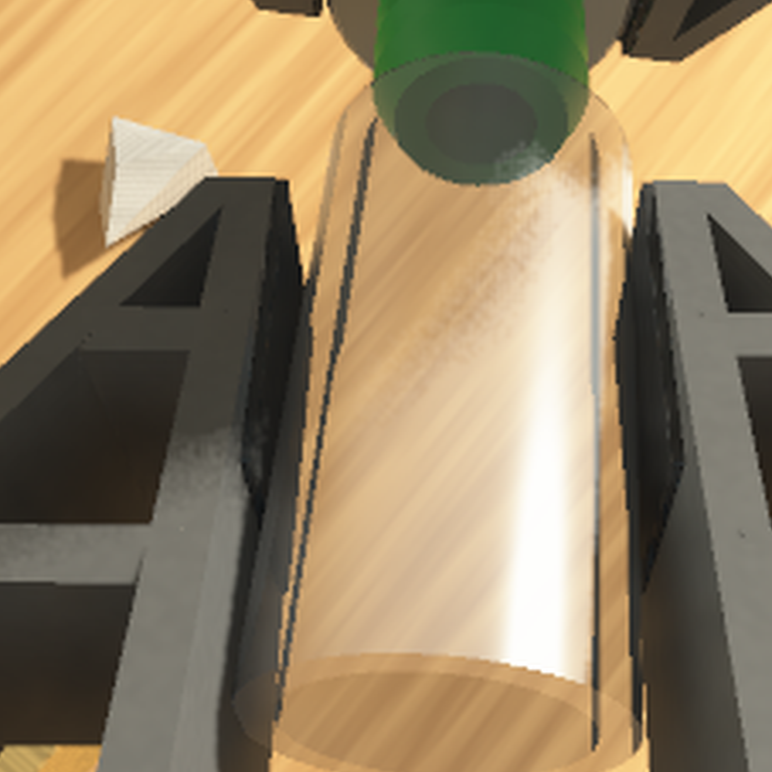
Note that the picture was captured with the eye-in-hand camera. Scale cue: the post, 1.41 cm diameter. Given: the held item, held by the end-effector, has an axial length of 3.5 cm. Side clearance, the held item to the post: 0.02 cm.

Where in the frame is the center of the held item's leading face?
(480, 165)
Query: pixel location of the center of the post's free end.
(481, 125)
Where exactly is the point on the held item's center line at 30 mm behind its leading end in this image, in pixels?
(444, 629)
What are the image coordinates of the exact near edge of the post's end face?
(480, 57)
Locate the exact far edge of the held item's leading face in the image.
(481, 261)
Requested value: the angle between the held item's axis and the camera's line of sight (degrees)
46°
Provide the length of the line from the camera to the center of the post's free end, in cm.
7.6 cm
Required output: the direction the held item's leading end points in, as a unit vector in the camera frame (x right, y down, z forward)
[0.06, -0.82, 0.57]
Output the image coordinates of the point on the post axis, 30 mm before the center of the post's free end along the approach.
(482, 561)
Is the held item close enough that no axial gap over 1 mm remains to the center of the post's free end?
No
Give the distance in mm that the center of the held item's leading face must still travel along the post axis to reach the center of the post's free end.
3.5 mm
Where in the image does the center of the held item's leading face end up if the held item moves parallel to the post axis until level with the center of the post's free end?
(480, 125)
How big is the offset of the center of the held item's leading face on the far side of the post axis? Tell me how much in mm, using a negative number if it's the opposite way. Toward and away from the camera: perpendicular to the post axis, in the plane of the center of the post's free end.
0.0
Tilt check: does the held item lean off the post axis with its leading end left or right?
Right
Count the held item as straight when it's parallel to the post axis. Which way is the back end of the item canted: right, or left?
It's canted left.
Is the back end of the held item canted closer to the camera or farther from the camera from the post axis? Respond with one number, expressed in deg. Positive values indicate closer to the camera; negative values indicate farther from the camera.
0
